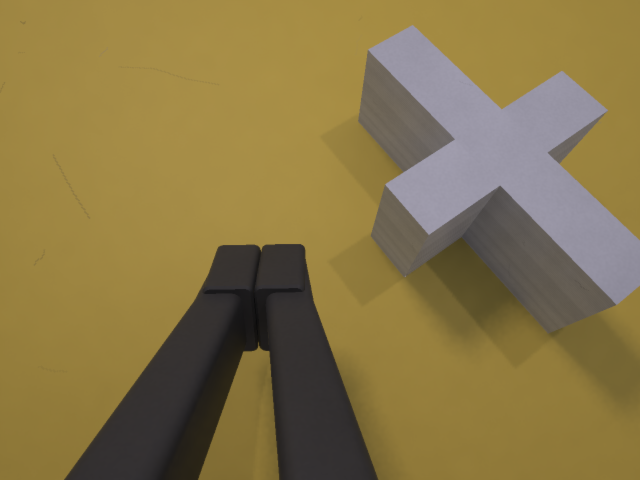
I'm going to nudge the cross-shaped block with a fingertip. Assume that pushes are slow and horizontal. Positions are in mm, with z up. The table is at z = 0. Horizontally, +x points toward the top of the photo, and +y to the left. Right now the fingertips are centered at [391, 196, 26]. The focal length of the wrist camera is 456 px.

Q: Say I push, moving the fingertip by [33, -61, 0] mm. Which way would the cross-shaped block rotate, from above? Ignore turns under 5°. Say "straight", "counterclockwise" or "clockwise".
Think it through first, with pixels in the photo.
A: The push goes from [263, 274] to [495, 158].
In the photo, it goes mostly right.
The center of mass is at [479, 178]. Projected to the push's height, it's at [491, 159].
The push's line passes through the center of mass.
Pushing right, through the center of mass, slides it with almost no turn.
Answer: straight
